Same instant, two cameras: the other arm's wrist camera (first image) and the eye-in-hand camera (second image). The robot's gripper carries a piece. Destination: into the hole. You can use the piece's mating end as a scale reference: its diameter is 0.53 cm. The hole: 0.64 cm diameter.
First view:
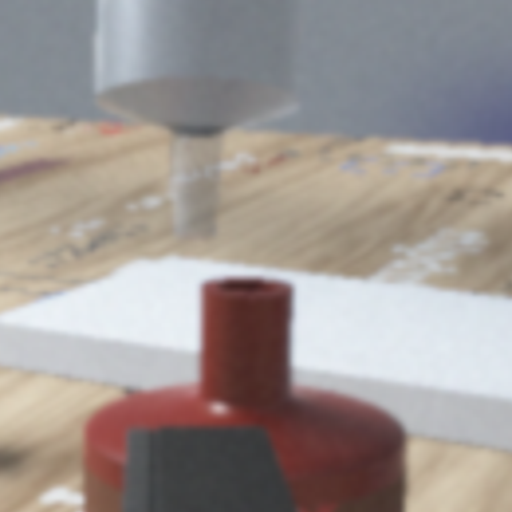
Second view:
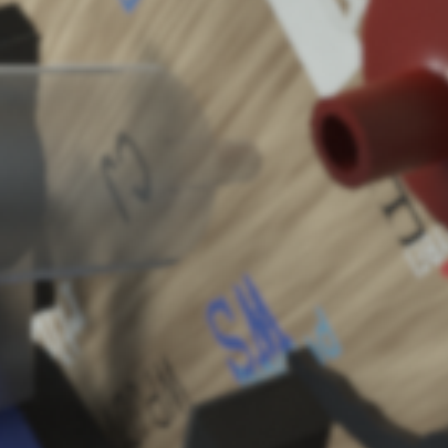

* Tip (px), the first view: (194, 236)
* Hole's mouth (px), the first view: (247, 285)
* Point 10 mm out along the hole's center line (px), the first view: (248, 190)
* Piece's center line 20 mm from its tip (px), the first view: (198, 42)
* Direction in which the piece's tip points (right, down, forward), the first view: [-0.02, 0.99, -0.12]
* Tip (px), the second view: (248, 161)
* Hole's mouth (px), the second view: (338, 143)
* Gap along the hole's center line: 6.2 mm
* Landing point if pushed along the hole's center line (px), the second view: (298, 144)
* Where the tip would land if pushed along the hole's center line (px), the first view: (193, 296)
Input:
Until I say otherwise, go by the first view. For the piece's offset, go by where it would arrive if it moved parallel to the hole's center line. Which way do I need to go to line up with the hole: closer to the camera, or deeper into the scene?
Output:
Deeper into the scene.
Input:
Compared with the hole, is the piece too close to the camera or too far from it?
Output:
Too close
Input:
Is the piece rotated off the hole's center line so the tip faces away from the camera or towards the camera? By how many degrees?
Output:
Towards, 20°
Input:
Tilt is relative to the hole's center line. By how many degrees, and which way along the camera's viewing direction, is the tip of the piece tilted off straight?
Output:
20° toward the camera
